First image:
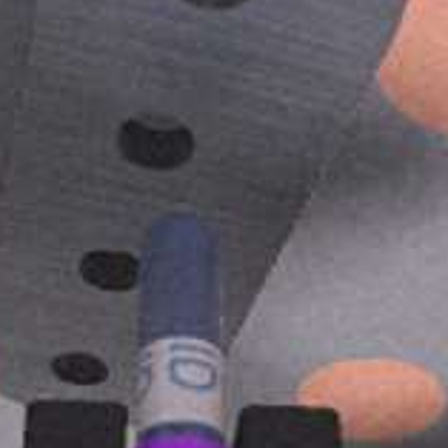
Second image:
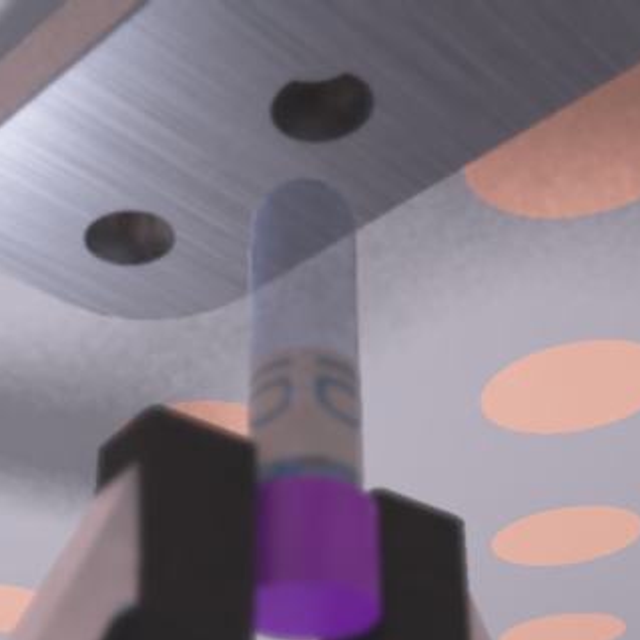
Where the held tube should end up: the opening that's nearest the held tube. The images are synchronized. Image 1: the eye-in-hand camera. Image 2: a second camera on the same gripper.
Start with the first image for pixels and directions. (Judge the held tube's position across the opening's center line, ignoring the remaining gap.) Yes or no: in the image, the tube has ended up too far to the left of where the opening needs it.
No
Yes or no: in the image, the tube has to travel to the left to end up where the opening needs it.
Yes
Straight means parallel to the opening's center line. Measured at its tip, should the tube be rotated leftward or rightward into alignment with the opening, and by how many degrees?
Rightward, 6°
